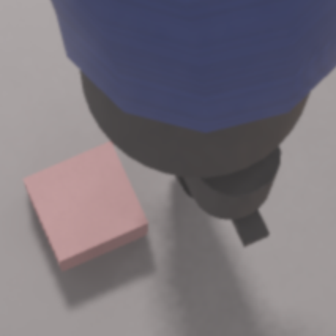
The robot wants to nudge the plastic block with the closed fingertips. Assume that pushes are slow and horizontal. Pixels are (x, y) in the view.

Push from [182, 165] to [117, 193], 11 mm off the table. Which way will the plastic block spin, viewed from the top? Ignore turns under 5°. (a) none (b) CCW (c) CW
a
